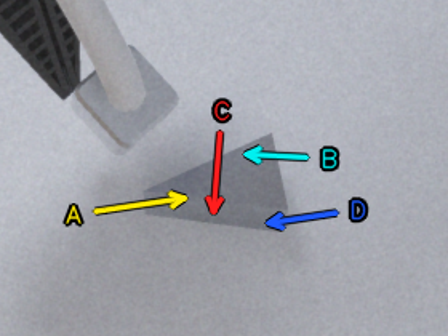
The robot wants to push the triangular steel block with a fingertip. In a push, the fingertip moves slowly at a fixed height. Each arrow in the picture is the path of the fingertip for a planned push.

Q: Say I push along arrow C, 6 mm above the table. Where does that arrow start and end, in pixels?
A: From (219, 133) to (213, 211)

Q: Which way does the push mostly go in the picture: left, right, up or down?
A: down

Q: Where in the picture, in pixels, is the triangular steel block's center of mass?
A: (232, 189)

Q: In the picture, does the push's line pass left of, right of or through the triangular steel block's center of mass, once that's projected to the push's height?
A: Left of it

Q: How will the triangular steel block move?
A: It slides, and turns counterclockwise by about 30° (seen from above).
